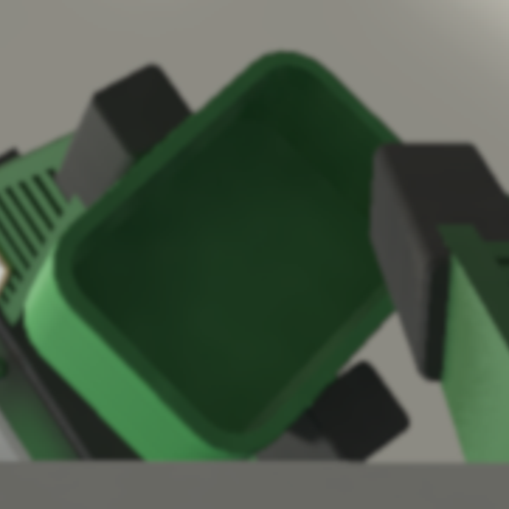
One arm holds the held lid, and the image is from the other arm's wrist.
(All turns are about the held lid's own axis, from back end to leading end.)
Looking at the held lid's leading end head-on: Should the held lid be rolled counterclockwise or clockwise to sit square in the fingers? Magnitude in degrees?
clockwise, 11 degrees
